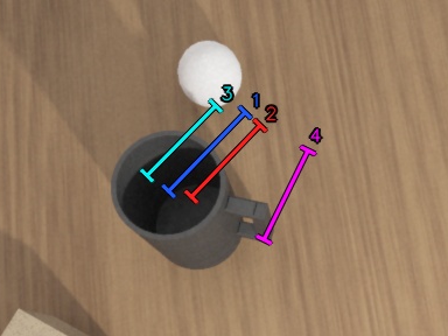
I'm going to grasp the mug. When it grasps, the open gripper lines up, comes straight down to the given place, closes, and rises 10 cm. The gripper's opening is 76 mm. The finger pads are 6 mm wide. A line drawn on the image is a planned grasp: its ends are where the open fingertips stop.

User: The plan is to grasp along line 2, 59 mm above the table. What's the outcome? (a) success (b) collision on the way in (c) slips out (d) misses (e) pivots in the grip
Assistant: a
